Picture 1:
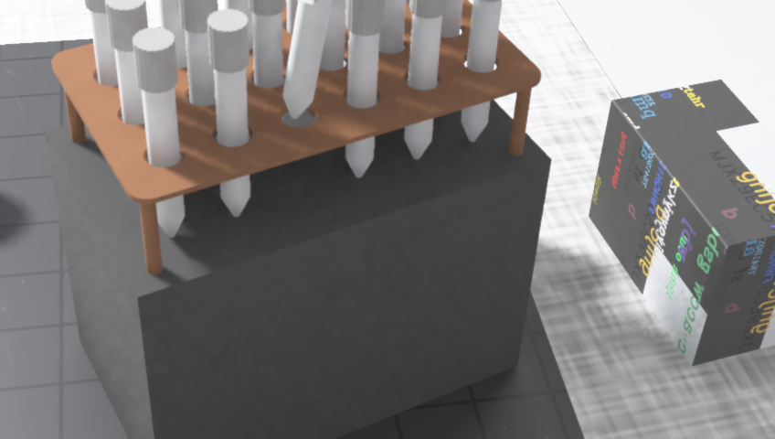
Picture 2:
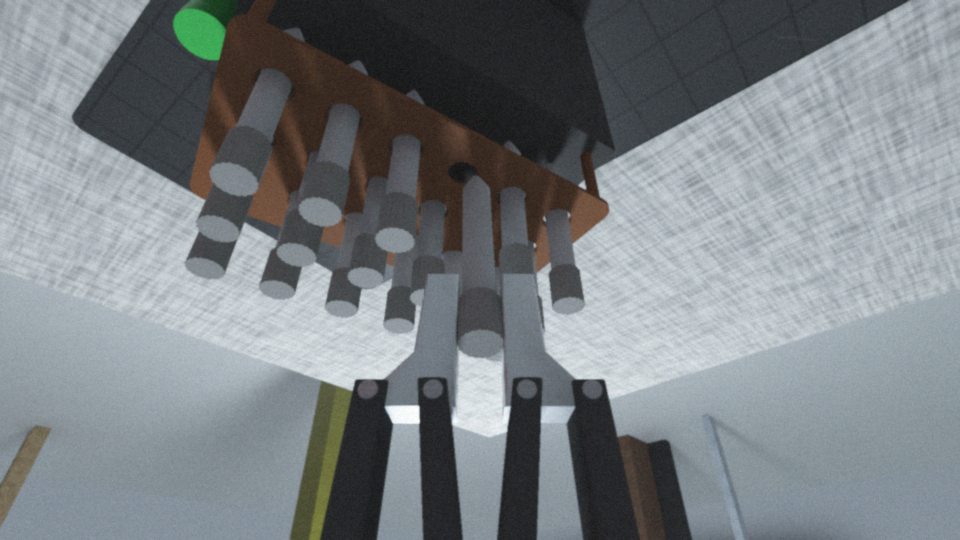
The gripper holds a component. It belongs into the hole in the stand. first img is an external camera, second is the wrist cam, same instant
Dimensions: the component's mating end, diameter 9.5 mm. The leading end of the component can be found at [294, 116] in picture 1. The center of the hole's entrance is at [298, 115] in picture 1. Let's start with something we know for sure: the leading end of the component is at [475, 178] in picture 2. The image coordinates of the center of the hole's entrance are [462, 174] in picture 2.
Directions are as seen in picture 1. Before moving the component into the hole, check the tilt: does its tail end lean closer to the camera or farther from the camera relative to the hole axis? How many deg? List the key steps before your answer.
If it were straight, the component would be seen about 52° from end-on
It's seen about 47° from end-on
Its tail end leans 52 - 47 = 5° closer to the camera, so its tip points farther from the camera
Final answer: closer, 5°
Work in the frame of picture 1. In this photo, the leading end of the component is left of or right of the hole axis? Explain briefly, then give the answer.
Tip at [294, 116], hole at [298, 115]
Gap along the axis ≈ 3.6 mm
Pushed straight in, it lands at [294, 125]
Its miss has a component of 4.0 px left
Scale that way ≈ 3.15 px/mm
Offset = 4.0 / 3.15 = 1.3 mm
Final answer: left
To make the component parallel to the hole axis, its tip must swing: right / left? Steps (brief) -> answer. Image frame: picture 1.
Tip at [294, 116]
30 mm back along its center line: [307, 43]
If it were straight, that would be at [294, 36]
The difference has a component of 13.4 px right
At about 3.36 px/mm, that's 13.4 / 3.36 = 4.0 mm
Its tail end leans asin(4.0 / 30) = 8° that way, so its tip points left
Final answer: right
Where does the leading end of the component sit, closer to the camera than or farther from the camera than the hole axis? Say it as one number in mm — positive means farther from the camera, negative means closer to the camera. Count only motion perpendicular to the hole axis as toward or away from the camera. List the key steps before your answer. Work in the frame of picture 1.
Picture 1: tip at [294, 116], hole at [298, 115]
Picture 2: tip at [475, 178], hole at [462, 174]
Let g be the gap along the axis, d the offset away from picture 1's camera, and s the offset to the right in picture 1
s ≈ -1.3 mm
In picture 1 it looks -0.4 mm out along the axis: 0.79 g + 0.61 d = -0.4
In picture 2 it looks 5.0 mm across the axis (right is positive): -0.83 d - 0.56 s = 5.0
Solving: g = 3.5 mm, d = -5.1 mm
Final answer: -5.1
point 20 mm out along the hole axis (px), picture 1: [298, 63]
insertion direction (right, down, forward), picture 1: [-0.04, 0.74, 0.67]
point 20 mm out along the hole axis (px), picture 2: [461, 214]
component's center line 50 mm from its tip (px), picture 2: [478, 273]
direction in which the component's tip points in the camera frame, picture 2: [-0.02, -0.69, 0.72]
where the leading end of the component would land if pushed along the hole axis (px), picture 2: [475, 171]
